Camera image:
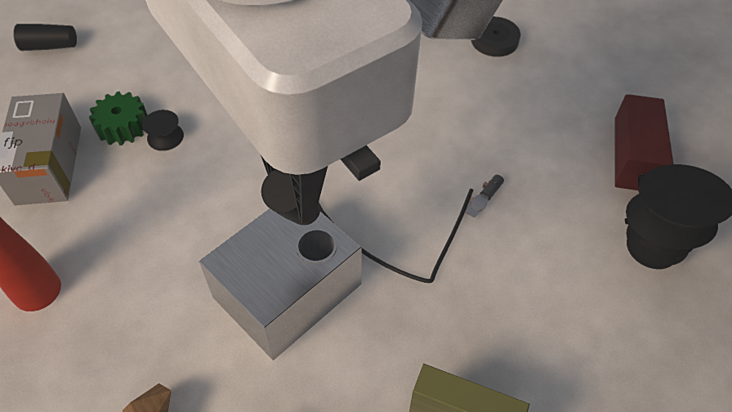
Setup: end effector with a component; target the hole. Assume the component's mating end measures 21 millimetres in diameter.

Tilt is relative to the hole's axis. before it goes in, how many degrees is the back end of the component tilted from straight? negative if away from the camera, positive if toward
+21°

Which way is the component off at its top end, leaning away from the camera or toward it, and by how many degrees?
Toward the camera, 21°

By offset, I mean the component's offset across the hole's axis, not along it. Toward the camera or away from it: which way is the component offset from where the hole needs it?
Toward

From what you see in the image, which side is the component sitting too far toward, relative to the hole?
The left

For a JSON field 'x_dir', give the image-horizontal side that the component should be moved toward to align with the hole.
right

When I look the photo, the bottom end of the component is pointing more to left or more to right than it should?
right

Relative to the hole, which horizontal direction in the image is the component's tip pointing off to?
Right

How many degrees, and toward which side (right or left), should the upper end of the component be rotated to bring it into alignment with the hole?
12° to the right
